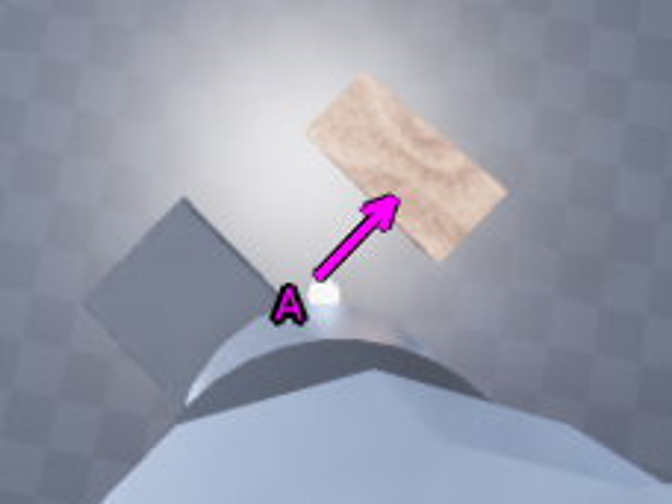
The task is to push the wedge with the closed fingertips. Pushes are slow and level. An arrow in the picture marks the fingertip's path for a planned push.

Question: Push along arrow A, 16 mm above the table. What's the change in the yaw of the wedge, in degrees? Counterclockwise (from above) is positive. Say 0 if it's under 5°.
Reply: 0
